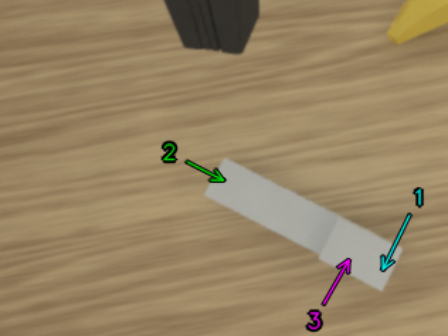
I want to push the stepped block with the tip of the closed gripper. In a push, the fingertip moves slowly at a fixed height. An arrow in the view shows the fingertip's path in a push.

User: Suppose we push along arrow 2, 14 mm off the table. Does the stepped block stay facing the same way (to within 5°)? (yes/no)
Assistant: yes

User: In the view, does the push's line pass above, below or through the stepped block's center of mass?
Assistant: Through it

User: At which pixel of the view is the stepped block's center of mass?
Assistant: (320, 230)
